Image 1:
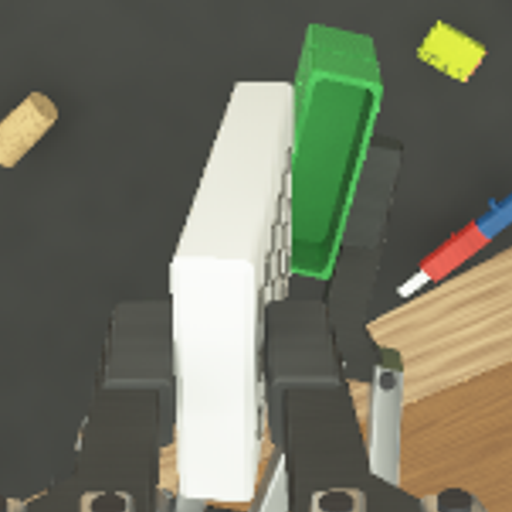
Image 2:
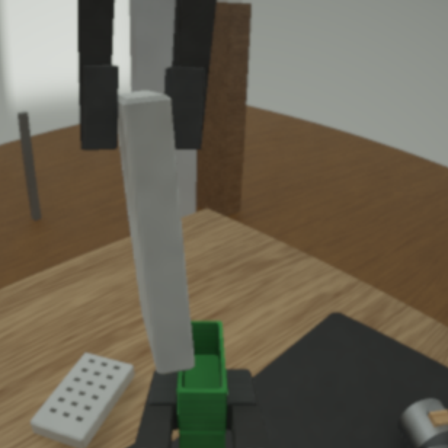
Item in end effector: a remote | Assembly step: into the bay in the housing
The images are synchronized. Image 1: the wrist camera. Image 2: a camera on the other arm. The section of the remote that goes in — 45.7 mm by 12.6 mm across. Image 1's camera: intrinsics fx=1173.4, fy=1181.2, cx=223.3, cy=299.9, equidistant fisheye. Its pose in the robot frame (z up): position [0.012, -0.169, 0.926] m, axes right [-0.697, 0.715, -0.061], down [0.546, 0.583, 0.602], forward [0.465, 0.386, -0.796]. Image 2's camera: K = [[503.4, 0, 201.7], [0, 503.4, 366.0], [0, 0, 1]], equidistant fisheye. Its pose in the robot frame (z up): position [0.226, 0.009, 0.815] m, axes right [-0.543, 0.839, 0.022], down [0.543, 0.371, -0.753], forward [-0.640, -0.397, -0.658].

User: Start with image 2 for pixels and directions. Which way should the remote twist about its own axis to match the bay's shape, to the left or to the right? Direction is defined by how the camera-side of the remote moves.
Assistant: left
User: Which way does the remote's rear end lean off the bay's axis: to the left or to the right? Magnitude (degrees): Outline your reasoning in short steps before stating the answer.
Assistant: Tip at (166, 339)
50 mm back along its center line: (150, 205)
If it were straight, that would be at (161, 204)
The difference has a component of 10.8 px to the left
At about 3.14 px/mm, that's 10.8 / 3.14 = 3.4 mm
Its rear end leans asin(3.4 / 50) = 4° that way, so its tip points to the right
Final answer: 4° left
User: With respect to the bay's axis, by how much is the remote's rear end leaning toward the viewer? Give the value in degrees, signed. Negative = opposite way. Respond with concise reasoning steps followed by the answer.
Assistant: If it were straight, the remote would be seen about 60° from end-on
It's seen about 59° from end-on
Its rear end leans 60 - 59 = 1° toward the viewer, so its tip points away from the viewer
Final answer: 1
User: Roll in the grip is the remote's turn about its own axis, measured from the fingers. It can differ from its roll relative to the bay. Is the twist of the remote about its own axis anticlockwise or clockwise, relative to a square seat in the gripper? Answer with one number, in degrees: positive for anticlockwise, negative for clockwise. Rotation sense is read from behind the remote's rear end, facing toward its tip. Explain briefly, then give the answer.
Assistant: Across its tip, its midline runs from (152, 341) to (179, 337)
Square in the fingers, that would run from (152, 341) to (179, 337)
So it's rolled about 0°
Final answer: 0
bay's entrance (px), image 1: (321, 179)
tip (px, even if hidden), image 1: (264, 178)
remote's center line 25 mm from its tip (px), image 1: (252, 226)
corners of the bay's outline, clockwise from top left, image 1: (316, 76), (376, 90), (325, 274), (268, 262)
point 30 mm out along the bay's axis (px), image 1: (324, 237)
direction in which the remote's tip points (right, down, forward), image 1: [0.12, -0.48, 0.87]
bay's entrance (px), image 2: (202, 351)
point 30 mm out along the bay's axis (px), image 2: (202, 276)
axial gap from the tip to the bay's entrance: 5.5 mm
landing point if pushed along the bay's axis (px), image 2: (166, 352)
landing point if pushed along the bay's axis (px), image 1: (264, 168)
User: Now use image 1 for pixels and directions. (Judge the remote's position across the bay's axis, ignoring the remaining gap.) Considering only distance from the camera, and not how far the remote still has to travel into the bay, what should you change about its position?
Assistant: Move it farther from the camera
